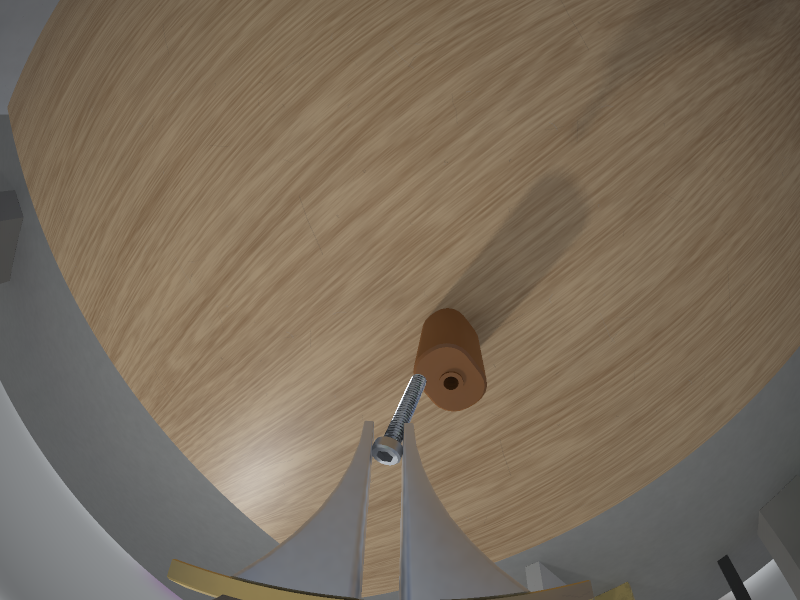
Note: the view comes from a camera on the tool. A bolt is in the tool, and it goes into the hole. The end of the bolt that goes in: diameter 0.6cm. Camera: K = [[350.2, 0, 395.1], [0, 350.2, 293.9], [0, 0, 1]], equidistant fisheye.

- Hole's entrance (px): [451, 383]
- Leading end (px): [419, 379]
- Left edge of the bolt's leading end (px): [411, 378]
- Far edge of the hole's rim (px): [450, 389]
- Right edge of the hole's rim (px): [458, 383]
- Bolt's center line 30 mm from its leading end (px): [393, 437]
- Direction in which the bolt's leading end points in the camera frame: [0.31, -0.41, 0.86]
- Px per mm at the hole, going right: 2.4
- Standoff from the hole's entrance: 16.5 mm
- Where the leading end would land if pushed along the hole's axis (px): [422, 360]
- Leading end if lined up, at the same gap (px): [450, 404]
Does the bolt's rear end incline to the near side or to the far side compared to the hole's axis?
Far side
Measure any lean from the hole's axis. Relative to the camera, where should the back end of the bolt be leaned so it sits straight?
Toward the camera
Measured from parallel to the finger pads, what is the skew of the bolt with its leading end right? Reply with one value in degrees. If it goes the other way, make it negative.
17
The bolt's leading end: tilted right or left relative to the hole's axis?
Right
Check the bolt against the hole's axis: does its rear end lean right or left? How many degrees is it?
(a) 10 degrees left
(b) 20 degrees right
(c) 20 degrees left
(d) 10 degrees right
a
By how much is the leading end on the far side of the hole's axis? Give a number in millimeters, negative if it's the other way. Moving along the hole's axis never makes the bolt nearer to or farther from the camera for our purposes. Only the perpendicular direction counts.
-9.7
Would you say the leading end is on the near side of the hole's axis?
Yes
